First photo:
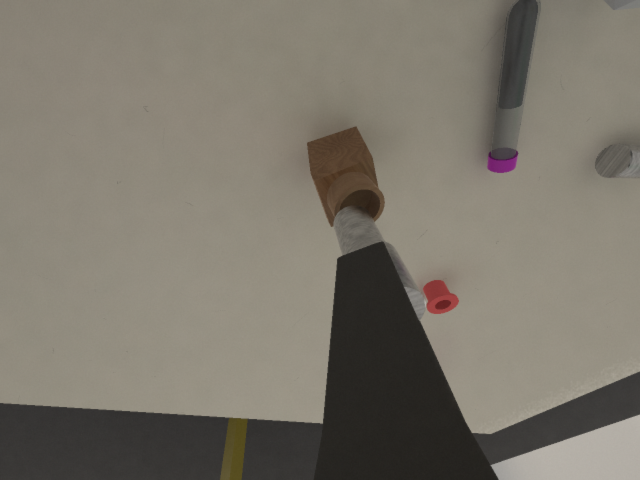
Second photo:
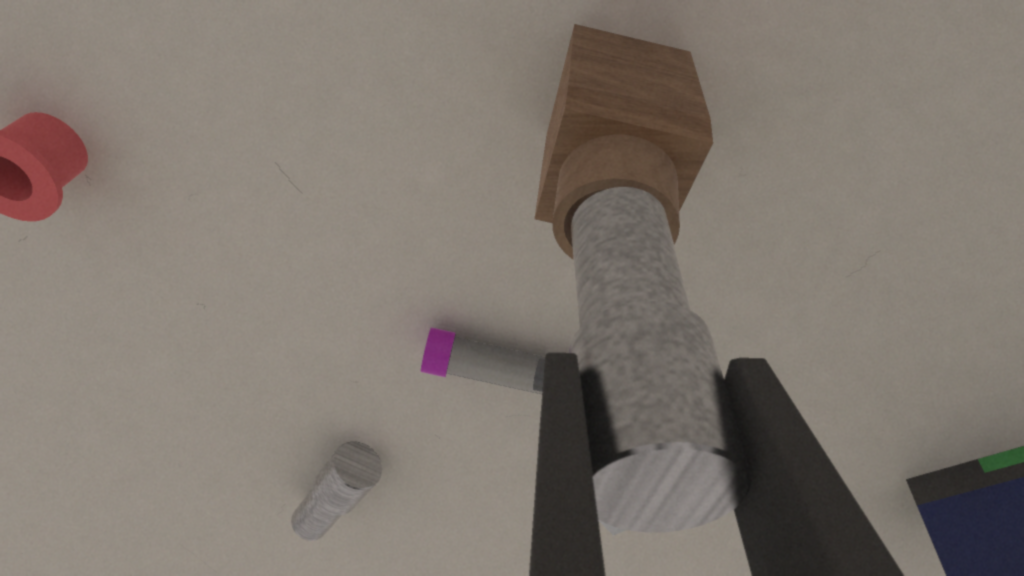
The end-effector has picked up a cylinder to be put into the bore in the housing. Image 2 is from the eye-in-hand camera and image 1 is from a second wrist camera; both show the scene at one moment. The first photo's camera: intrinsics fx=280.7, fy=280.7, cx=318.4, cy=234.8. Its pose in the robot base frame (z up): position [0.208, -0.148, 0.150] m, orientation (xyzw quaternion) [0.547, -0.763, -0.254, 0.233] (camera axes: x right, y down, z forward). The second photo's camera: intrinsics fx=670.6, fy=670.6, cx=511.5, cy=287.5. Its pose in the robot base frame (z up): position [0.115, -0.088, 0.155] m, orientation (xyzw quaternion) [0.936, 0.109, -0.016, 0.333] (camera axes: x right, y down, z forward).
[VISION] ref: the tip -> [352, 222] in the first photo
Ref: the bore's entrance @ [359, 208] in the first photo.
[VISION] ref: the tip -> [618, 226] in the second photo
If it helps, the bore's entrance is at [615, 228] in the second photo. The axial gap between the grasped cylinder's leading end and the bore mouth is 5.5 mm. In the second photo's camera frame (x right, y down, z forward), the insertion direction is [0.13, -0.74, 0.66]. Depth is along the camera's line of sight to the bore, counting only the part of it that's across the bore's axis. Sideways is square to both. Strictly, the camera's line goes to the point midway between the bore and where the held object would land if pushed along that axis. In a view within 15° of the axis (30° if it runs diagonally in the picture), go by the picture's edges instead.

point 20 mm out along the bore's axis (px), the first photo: [378, 236]
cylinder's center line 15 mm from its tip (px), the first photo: [361, 243]
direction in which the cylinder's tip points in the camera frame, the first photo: [-0.11, -0.54, 0.83]
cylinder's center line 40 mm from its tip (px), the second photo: [653, 428]
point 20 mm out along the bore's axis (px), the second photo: [611, 314]
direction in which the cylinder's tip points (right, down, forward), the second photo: [0.01, -0.69, 0.72]
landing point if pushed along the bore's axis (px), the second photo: [619, 204]
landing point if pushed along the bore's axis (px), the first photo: [348, 215]
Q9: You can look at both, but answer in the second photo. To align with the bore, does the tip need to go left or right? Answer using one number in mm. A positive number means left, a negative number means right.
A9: 0.6
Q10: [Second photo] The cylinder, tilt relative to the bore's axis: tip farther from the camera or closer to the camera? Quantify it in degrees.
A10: farther, 3.8 degrees
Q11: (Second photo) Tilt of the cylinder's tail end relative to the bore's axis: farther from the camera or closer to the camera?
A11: closer
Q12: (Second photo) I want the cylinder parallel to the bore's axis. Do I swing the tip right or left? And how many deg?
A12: right, 7.5 degrees
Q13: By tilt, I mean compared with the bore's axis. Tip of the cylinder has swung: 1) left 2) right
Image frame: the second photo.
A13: 1
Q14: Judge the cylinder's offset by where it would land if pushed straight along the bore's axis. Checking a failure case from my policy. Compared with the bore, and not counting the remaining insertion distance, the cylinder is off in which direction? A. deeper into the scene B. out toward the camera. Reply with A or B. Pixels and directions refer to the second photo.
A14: B
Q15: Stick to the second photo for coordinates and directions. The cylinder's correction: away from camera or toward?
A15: Away from the camera.
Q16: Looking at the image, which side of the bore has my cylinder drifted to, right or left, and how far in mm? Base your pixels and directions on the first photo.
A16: Left, 5.6 mm
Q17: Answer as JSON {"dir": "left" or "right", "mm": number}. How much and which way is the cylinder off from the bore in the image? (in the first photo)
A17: {"dir": "left", "mm": 5.6}
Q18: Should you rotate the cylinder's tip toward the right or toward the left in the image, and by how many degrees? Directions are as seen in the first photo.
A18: Toward the left, 4.0°
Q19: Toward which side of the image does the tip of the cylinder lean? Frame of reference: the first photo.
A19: Right
